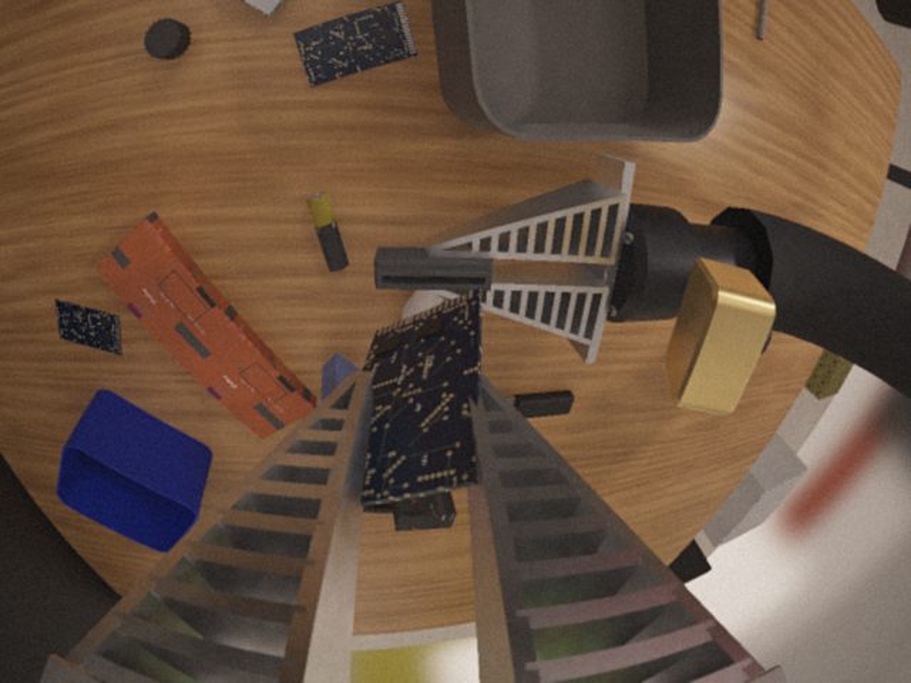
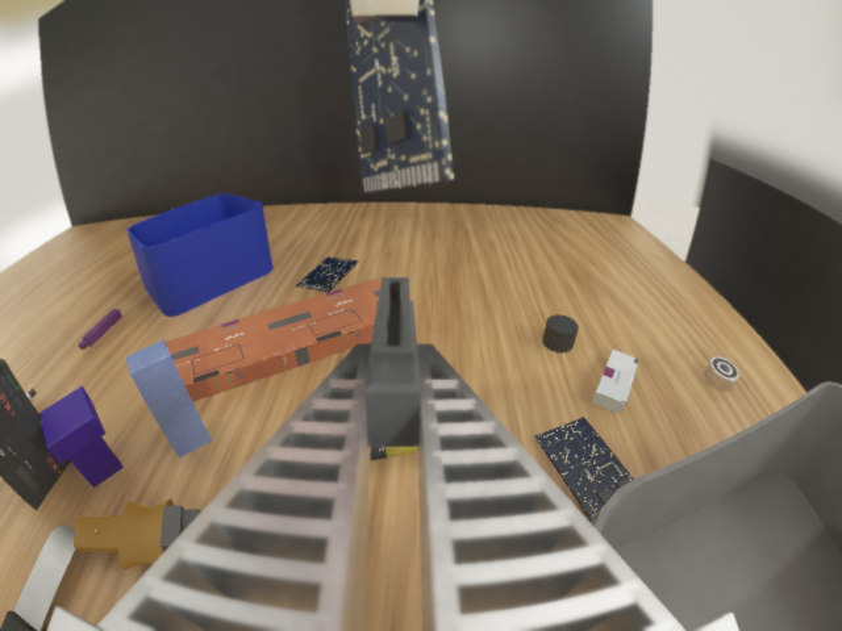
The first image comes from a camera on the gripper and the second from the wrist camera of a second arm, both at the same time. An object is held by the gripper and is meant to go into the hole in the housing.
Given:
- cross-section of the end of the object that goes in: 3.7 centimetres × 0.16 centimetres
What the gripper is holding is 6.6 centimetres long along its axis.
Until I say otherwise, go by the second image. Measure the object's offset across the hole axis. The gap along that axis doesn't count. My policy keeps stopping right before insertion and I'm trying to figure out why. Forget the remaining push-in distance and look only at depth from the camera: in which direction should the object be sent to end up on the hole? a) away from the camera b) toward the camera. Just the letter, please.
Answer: b
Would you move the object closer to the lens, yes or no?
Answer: Yes
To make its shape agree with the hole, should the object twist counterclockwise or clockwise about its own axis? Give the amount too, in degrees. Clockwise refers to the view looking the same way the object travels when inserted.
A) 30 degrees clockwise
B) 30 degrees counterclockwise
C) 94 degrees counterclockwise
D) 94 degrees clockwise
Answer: A
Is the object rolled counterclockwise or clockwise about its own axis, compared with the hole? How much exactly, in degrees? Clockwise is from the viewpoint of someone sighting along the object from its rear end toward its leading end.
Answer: counterclockwise, 30 degrees
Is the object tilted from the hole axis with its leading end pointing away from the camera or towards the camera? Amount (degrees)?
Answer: towards, 6 degrees
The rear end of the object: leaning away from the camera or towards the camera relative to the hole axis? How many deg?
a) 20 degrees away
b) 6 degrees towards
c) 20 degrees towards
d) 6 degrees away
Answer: d
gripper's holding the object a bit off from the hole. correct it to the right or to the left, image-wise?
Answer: to the left
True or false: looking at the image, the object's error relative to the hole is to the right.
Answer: True
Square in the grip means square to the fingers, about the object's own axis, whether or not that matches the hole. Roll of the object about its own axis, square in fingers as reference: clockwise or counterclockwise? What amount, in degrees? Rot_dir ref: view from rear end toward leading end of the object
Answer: counterclockwise, 30 degrees
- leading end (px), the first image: (426, 311)
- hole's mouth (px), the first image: (433, 281)
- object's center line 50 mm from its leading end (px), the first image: (400, 438)
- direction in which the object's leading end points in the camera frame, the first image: [0.10, -0.58, 0.81]
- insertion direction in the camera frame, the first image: [-0.01, -0.50, 0.86]
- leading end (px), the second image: (400, 188)
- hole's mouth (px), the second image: (394, 305)
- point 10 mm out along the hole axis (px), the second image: (393, 264)
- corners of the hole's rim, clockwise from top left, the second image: (389, 279), (400, 279), (400, 344), (385, 344)
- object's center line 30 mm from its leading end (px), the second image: (386, 61)
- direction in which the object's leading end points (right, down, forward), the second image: [0.10, 0.96, 0.27]
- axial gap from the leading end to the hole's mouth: 27 mm
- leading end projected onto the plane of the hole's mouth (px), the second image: (399, 301)
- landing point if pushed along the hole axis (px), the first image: (426, 277)
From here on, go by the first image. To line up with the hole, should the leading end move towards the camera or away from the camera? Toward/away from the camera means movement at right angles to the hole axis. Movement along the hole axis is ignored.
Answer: away
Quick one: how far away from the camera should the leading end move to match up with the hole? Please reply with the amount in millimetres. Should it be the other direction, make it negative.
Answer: 1
